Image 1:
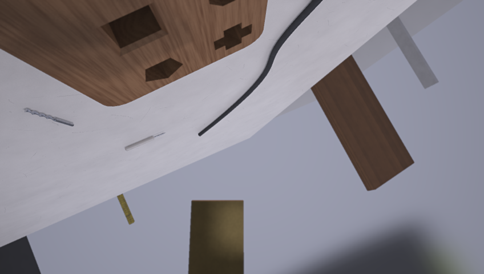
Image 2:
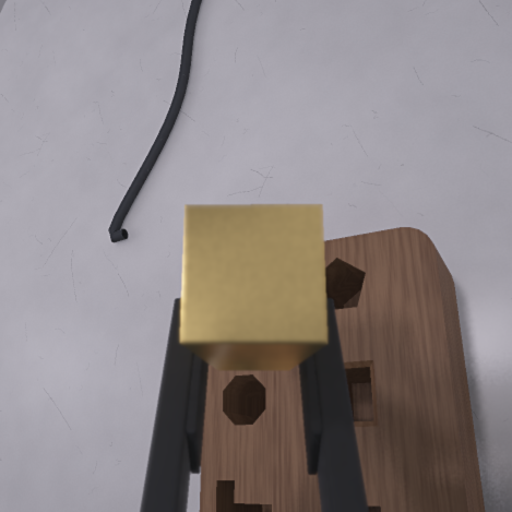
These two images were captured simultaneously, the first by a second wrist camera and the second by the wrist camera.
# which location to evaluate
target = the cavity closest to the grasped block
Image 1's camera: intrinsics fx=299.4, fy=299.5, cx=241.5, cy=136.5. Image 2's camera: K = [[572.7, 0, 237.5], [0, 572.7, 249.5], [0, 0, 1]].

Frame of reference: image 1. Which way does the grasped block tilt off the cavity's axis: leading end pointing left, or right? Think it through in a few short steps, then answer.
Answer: Leading end at (219, 201)
20 mm back along its center line: (218, 256)
If it were straight, that would be at (242, 249)
The difference has a component of 24.8 px left
At about 2.72 px/mm, that's 24.8 / 2.72 = 9.1 mm
Its tail end leans asin(9.1 / 20) = 27° that way, so its leading end points right
So: right

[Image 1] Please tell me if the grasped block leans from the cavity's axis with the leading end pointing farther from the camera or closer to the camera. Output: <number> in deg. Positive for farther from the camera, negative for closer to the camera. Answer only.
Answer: 5

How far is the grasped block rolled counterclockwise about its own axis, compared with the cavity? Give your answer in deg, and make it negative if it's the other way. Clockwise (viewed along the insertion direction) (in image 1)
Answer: -2

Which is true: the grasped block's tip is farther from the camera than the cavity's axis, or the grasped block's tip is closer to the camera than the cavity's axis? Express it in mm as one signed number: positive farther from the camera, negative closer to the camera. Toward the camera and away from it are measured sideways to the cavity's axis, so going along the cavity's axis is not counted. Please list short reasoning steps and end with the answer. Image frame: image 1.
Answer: Image 1: leading end at (219, 201), cavity at (135, 31)
Image 2: leading end at (253, 334), cavity at (344, 394)
Let g be the gap along the axis, d the offset away from image 1's camera, and s the offset to the right in image 1
s ≈ 1.0 mm
In image 1 it looks 66.6 mm out along the axis: 0.84 g + 0.54 d = 66.6
In image 2 it looks -6.3 mm across the axis (down is positive): -0.96 d + 0.29 s = -6.3
Solving: g = 74.9 mm, d = 6.9 mm
So: 6.9

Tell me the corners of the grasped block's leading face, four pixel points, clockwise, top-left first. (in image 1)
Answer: (191, 200), (243, 200), (243, 202), (198, 202)

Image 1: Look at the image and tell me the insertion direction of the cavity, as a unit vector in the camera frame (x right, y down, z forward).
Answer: [-0.45, -0.88, 0.13]

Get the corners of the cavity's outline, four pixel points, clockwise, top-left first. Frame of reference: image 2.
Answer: (318, 369), (368, 365), (372, 420), (321, 422)

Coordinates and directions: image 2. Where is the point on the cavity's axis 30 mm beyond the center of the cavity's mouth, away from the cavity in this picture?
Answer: (315, 383)

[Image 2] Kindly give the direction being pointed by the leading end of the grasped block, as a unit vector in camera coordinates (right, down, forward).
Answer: [0.03, 0.25, 0.97]

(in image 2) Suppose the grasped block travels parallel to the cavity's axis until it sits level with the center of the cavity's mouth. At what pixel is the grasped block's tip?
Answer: (342, 375)

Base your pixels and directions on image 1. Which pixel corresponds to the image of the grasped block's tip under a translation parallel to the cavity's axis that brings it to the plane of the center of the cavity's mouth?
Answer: (141, 39)

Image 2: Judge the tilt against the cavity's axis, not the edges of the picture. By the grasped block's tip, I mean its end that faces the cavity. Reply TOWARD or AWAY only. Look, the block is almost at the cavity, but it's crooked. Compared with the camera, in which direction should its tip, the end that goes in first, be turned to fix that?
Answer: TOWARD

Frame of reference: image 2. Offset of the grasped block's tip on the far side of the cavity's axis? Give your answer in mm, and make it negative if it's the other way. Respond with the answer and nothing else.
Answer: 3.2
